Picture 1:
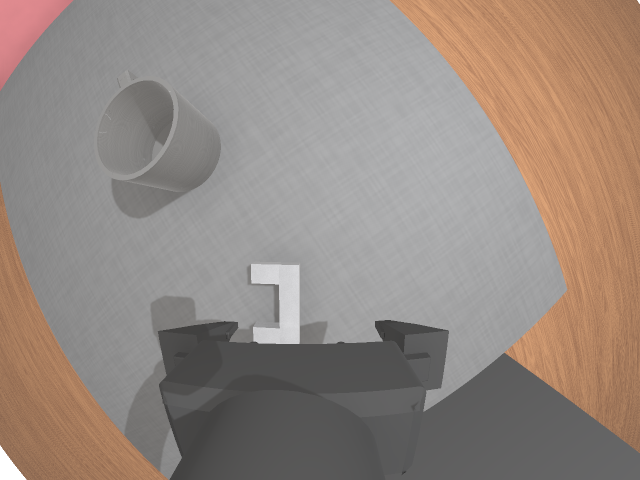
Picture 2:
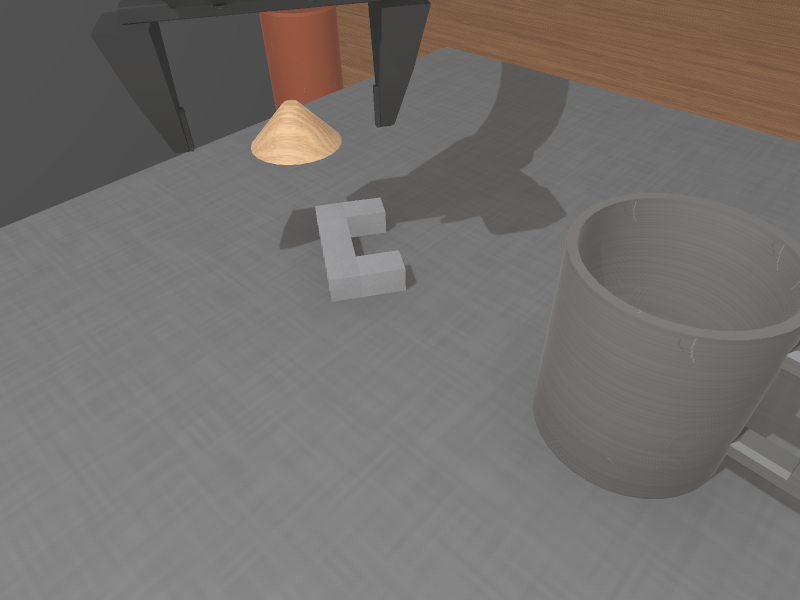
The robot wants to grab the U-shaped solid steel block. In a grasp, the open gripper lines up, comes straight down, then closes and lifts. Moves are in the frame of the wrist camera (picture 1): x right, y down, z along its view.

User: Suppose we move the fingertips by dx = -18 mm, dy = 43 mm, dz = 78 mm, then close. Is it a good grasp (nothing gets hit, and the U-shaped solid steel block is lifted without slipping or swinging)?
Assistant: No.

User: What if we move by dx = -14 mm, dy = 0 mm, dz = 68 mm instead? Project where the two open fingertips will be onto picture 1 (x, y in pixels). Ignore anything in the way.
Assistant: (244, 301) and (343, 301)

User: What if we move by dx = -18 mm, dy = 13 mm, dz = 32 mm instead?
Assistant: (227, 327) and (340, 328)
